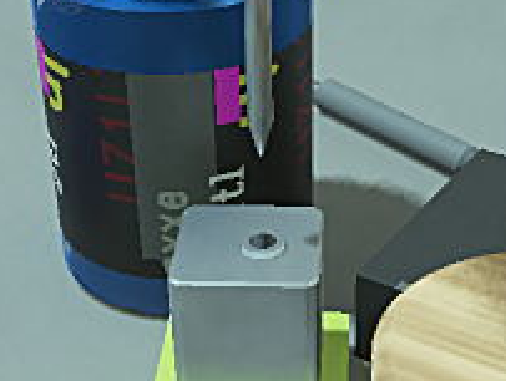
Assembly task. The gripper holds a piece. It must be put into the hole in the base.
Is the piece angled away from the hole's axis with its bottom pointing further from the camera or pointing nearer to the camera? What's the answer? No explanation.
nearer
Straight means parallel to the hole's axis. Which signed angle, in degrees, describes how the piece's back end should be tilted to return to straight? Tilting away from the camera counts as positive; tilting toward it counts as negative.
-3°
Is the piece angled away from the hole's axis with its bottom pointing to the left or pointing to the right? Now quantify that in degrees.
0°
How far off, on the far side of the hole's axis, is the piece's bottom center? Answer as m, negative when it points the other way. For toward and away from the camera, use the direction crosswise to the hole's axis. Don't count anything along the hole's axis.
0.003
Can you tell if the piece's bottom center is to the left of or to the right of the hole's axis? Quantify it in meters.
0.000 m
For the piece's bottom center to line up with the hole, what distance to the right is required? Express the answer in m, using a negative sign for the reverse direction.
0.000
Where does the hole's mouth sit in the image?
(262, 240)
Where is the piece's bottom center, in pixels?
(260, 154)
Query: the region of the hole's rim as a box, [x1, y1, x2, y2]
[248, 233, 276, 248]
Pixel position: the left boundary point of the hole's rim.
(248, 241)
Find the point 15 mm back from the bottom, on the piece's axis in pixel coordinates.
(259, 79)
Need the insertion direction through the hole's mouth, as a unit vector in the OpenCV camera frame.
[-0.03, 0.87, 0.50]
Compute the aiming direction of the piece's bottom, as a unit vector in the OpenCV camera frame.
[-0.03, 0.89, 0.45]
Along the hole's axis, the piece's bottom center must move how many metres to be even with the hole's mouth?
0.017 m
